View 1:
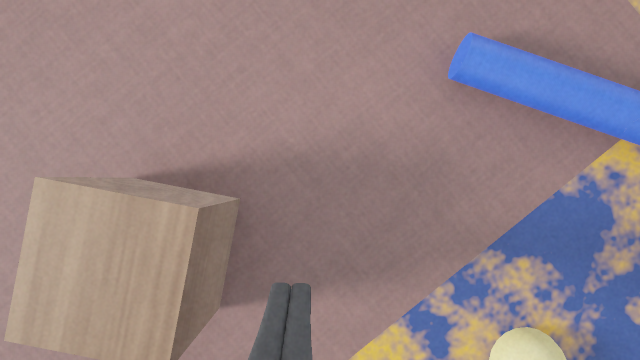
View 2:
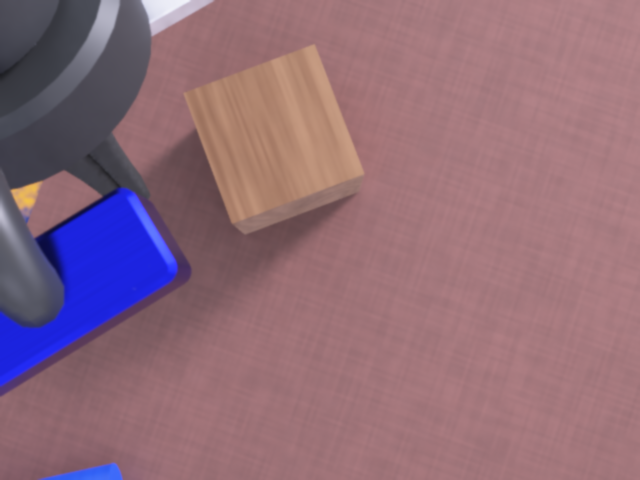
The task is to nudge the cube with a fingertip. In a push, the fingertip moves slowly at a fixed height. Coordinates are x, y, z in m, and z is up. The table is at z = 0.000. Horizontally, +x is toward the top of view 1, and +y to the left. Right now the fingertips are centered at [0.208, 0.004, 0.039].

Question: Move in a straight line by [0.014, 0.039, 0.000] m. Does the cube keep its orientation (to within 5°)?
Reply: No

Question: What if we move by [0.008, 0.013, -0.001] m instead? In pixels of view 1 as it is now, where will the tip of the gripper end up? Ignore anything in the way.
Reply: [253, 273]
